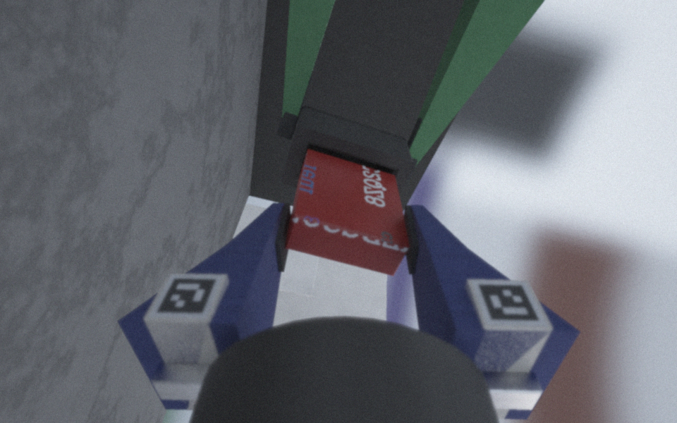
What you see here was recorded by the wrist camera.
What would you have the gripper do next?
It's lined up and straight, so slide it straight in.

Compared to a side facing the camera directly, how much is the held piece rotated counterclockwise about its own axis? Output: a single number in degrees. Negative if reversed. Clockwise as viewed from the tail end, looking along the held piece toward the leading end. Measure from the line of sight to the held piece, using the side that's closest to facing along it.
-19

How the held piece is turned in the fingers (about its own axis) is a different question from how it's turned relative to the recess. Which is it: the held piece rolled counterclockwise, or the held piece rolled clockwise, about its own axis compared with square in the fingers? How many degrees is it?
Clockwise, 18°

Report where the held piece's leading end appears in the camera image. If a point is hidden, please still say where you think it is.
(346, 175)

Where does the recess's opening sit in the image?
(346, 172)

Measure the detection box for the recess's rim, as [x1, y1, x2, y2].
[299, 144, 394, 198]

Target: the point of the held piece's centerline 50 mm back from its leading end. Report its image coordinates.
(346, 231)

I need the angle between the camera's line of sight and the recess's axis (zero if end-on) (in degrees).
28°

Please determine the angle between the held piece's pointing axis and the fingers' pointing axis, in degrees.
2°

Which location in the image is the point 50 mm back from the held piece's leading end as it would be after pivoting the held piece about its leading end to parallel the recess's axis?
(346, 231)

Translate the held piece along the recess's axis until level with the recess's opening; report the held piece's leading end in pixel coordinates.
(346, 173)

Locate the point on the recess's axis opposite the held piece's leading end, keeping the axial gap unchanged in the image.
(346, 175)
